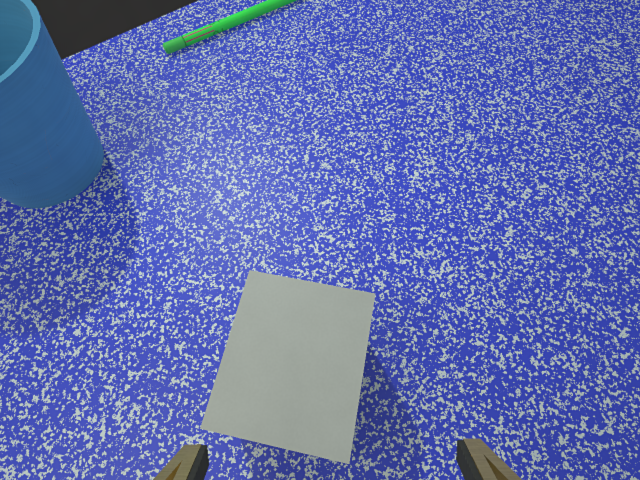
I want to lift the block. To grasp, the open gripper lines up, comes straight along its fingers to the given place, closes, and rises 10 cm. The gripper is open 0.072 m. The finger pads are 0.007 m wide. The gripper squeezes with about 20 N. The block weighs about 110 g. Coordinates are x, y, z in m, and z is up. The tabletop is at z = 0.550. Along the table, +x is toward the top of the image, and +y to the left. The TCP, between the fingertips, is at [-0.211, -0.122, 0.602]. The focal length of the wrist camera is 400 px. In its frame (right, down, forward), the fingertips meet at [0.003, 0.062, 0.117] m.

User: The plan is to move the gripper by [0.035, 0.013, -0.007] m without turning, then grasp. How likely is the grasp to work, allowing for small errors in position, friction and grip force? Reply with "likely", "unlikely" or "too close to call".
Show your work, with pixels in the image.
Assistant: Open fingertips: [190, 339] and [396, 334]
Their height above the table: 0.045 m
Way in: clear.
The fingers overlap it by 0.016 m from their tips.
Width at the pads: 0.048 m
Once gripped, the pads press on it about 15° from head-on.
Weight: about 110 g
Center of mass: [299, 370]
The pads can hold that.
Answer: likely
